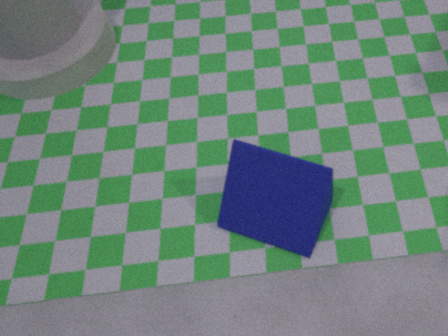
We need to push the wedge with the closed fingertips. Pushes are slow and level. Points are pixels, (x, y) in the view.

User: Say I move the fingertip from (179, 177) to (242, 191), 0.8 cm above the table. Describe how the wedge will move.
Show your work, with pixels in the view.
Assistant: In the view, it goes mostly right.
The center of mass is at (277, 195). Projected to the push's height, it's at (278, 199).
The push's line passes through the center of mass.
Pushing right, through the center of mass, slides it with almost no turn.
Answer: It slides along with almost no turn.
